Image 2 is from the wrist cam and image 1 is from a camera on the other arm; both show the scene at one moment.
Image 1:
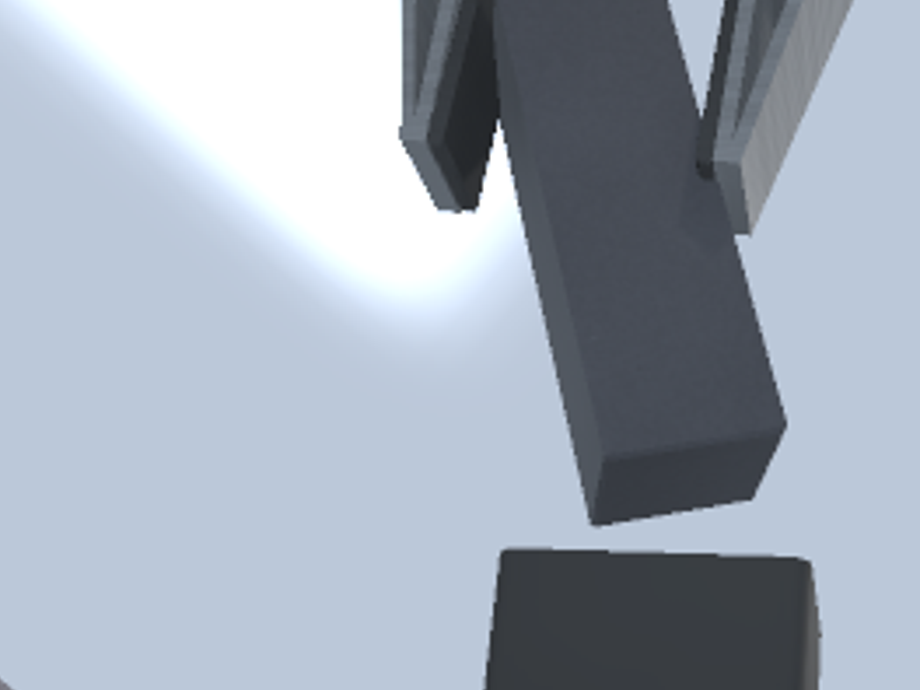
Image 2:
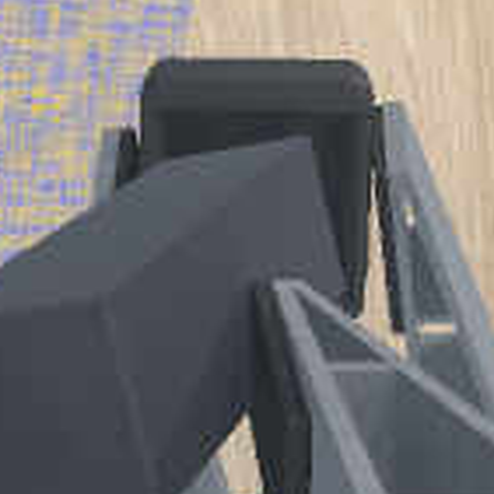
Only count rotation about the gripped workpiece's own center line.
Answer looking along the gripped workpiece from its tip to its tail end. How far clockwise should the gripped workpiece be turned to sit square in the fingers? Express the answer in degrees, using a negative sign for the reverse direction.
-15

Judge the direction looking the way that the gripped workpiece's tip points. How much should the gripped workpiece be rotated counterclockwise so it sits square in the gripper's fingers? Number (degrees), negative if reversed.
-15

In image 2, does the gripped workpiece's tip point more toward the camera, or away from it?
Away
